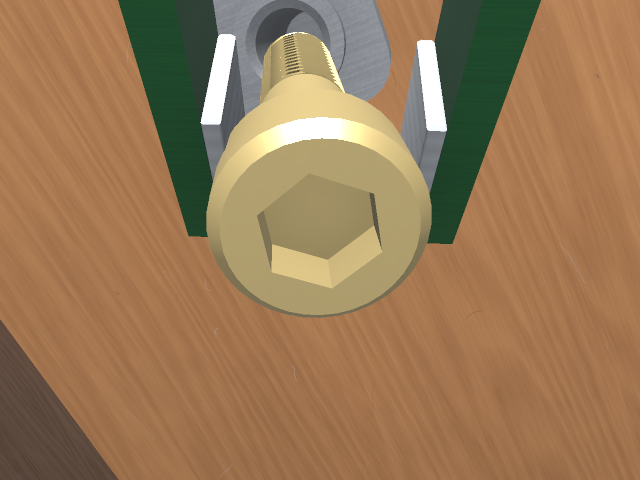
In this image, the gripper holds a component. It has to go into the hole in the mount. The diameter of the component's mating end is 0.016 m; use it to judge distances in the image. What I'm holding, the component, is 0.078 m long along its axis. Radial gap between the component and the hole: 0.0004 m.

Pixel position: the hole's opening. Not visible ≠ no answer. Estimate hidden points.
[287, 45]

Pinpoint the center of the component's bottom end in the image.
[298, 67]

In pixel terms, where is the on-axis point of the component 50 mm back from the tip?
[308, 143]

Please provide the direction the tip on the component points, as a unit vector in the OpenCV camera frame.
[-0.06, -0.49, 0.87]

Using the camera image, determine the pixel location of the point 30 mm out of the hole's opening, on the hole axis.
[261, 51]

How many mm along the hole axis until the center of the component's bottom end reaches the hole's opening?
Unclear from nearly end-on: roughly 0 to 15 mm. A side view would settle it.

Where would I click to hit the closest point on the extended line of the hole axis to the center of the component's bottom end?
[279, 47]

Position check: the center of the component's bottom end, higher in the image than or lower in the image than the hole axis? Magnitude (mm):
lower, 4.3 mm

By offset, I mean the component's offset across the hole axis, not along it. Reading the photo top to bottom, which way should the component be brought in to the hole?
Toward the top

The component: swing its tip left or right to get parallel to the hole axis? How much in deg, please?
right, 10°

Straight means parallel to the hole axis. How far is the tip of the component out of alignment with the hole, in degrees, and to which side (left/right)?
10 degrees, left

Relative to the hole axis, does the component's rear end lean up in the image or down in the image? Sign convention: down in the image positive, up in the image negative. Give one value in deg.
+8

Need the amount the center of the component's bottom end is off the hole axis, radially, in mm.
6.0 mm
